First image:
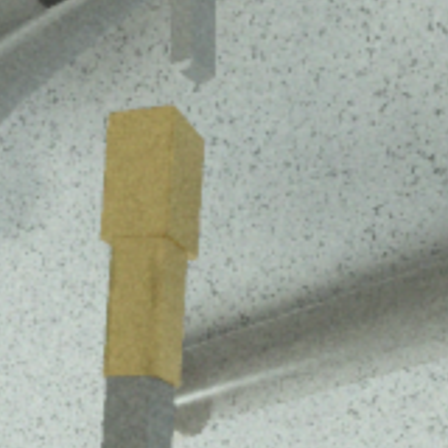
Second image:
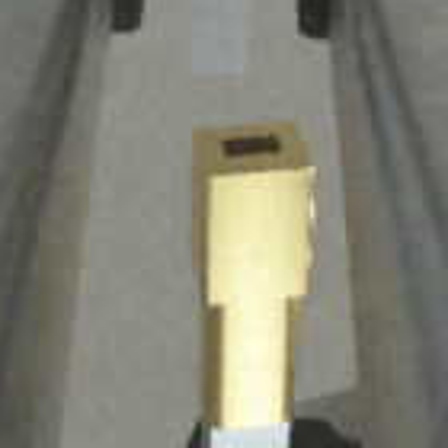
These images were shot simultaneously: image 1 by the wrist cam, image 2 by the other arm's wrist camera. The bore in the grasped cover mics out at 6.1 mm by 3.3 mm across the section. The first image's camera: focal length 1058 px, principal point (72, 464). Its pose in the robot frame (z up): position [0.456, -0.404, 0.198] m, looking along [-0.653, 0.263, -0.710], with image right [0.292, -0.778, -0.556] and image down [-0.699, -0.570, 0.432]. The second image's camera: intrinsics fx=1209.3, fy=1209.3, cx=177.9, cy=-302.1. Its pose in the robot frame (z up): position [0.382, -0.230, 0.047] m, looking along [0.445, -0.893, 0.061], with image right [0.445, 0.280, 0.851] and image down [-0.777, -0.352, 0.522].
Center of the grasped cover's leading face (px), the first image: (157, 125)
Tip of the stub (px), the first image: (193, 76)
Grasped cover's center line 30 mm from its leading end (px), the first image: (142, 374)
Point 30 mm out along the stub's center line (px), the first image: (193, 318)
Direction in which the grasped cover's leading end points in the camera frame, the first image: [0.07, -1.00, 0.07]
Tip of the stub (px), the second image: (218, 71)
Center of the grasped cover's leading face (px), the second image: (251, 145)
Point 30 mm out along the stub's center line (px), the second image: (214, 307)
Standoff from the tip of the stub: 6.8 mm
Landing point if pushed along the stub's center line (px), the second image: (253, 88)
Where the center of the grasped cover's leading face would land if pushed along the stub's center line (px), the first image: (157, 71)
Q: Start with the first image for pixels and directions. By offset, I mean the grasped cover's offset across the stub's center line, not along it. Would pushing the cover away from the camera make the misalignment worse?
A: No
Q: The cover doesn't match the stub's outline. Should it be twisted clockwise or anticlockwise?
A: anticlockwise
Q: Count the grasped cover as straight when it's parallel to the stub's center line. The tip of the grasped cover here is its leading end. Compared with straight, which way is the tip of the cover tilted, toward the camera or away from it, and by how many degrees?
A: Toward the camera, 2°
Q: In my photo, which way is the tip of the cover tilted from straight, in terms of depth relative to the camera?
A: Toward the camera
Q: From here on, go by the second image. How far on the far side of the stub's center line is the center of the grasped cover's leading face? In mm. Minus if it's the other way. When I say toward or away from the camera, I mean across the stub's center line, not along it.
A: -2.8
